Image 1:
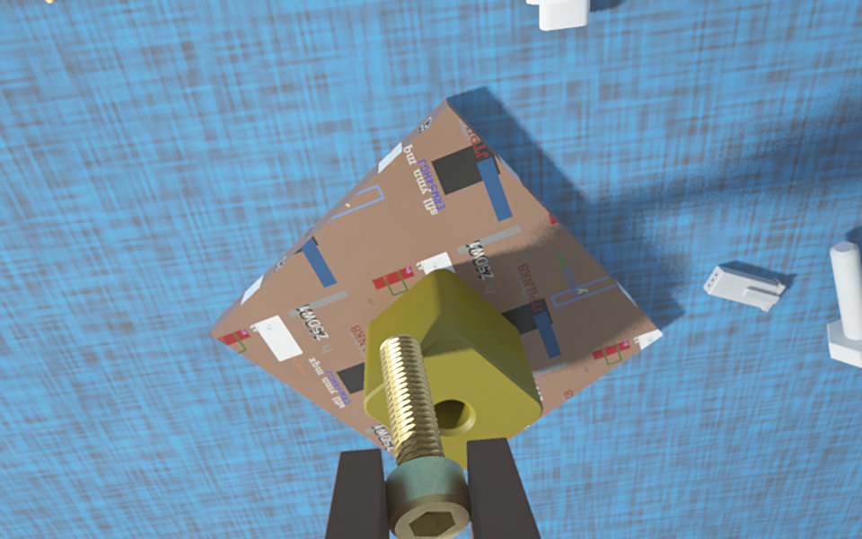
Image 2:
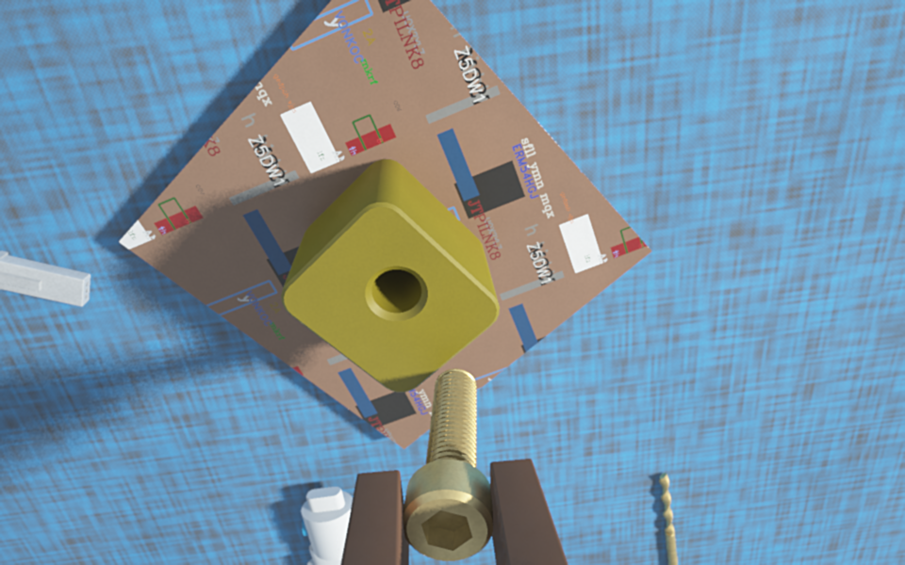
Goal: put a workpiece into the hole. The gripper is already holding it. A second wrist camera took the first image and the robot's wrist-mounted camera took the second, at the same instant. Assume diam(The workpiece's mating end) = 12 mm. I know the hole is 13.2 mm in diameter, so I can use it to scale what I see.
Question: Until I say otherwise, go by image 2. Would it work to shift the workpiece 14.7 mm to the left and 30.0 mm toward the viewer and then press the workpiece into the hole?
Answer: Not yet. Tilt the workpiece's rear end 6° to the right and 5° away from the viewer, pivoting on its leading end. Then make that move, and push it straight in.
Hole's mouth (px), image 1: (450, 418)
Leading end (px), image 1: (399, 348)
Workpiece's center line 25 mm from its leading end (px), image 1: (412, 415)
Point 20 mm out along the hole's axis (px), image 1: (457, 468)
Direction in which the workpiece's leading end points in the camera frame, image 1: [-0.17, -0.58, 0.80]
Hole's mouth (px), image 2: (396, 294)
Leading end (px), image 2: (455, 385)
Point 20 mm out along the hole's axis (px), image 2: (395, 335)
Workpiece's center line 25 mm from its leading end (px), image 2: (452, 439)
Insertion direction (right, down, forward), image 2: [-0.07, -0.46, 0.89]
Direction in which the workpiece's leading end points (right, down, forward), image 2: [0.04, -0.37, 0.93]
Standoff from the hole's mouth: 0.9 mm
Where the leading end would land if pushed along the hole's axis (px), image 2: (455, 384)
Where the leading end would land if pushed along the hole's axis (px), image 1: (399, 346)

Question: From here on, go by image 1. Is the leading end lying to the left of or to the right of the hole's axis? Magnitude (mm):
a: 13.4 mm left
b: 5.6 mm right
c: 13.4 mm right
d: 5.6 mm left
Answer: a

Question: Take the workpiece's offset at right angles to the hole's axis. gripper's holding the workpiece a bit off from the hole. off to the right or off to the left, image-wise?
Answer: to the left
